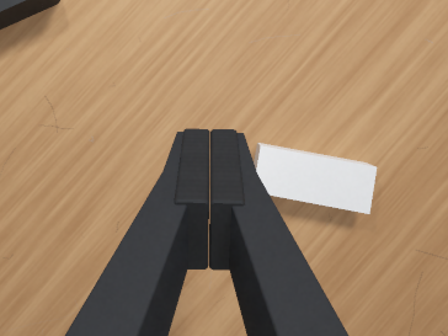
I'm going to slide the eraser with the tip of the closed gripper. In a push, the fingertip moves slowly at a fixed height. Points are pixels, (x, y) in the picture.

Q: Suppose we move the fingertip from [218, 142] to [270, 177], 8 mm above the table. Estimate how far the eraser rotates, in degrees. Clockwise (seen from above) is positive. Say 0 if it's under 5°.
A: -18

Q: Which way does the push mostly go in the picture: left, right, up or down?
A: right
